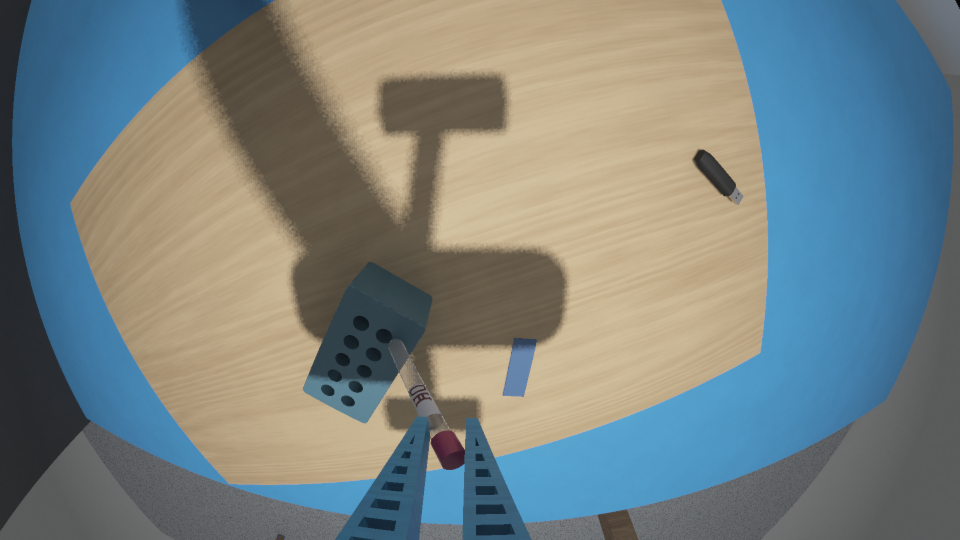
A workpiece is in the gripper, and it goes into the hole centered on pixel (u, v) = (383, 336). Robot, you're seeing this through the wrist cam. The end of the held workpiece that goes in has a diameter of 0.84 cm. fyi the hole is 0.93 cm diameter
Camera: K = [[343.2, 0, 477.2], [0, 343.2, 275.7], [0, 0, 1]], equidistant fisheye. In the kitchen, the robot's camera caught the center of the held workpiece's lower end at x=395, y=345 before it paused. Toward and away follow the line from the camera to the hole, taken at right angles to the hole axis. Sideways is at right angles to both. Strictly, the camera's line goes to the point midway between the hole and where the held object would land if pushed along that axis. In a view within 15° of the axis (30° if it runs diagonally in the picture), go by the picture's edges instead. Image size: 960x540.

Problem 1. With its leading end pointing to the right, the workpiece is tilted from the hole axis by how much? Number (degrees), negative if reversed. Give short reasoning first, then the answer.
Leading end at x=395, y=345
50 mm back along its center line: x=423, y=402
If it were straight, that would be at x=374, y=406
The difference has a component of 44.6 px to the right
At about 2.39 px/mm, that's 44.6 / 2.39 = 18.7 mm
Its tail end leans asin(18.7 / 50) = 22° that way, so its leading end points to the left
Answer: -22
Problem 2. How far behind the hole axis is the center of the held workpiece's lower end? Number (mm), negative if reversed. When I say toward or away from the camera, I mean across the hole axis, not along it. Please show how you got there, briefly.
Leading end at x=395, y=345, hole at x=383, y=336
Gap along the axis ≈ 1.7 mm
Pushed straight in, it lands at x=395, y=343
Its miss has a component of 2.2 px away from the viewer
Scale that way ≈ 1.53 px/mm
Offset = 2.2 / 1.53 = 1.4 mm
Answer: 1.4
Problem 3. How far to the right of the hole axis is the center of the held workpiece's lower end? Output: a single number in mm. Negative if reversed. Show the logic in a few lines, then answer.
Leading end at x=395, y=345, hole at x=383, y=336
Gap along the axis ≈ 1.7 mm
Pushed straight in, it lands at x=395, y=343
Its miss has a component of 13.8 px to the right
Scale that way ≈ 1.84 px/mm
Offset = 13.8 / 1.84 = 7.5 mm
Answer: 7.5
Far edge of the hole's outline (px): x=381, y=342
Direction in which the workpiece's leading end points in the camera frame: [-0.43, -0.32, 0.84]
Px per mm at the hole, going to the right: 1.8
